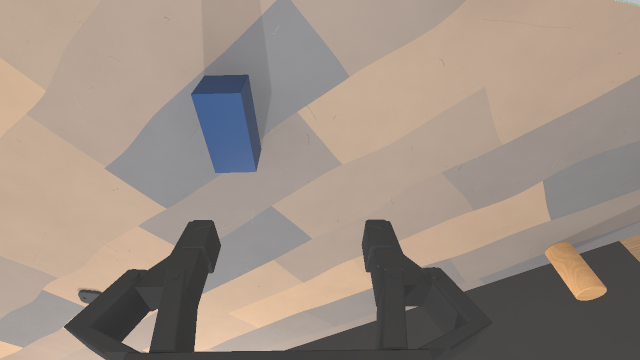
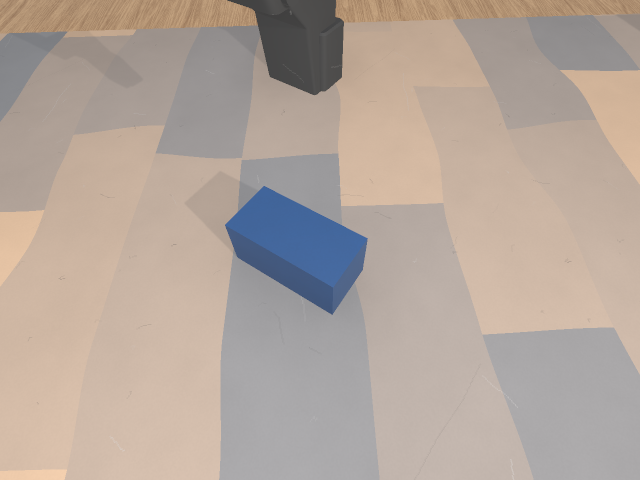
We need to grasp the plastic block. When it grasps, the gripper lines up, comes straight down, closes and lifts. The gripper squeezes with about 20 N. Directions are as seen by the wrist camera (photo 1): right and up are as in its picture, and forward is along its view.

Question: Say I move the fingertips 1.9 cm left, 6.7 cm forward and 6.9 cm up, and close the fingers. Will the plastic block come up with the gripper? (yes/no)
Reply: no

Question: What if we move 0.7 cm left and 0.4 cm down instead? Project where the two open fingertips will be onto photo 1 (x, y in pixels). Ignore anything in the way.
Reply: (203, 241) and (348, 240)

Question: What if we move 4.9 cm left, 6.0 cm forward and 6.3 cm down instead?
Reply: (173, 313) and (275, 312)
